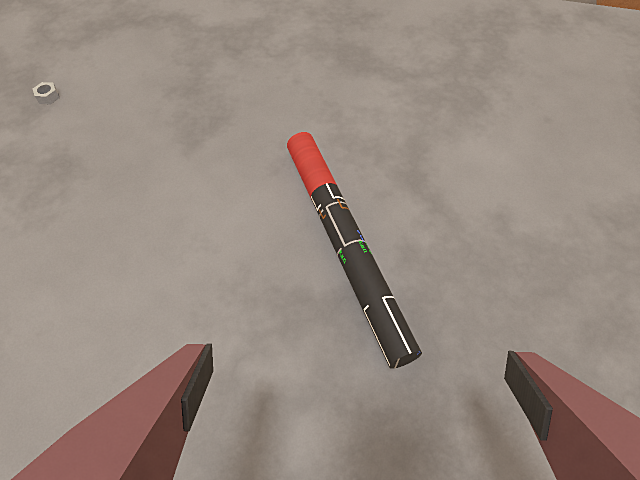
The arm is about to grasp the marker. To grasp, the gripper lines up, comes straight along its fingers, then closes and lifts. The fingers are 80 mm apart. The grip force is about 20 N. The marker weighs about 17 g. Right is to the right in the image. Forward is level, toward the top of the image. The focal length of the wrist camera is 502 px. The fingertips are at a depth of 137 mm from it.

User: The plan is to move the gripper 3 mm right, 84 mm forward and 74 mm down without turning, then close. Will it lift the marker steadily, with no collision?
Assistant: No.
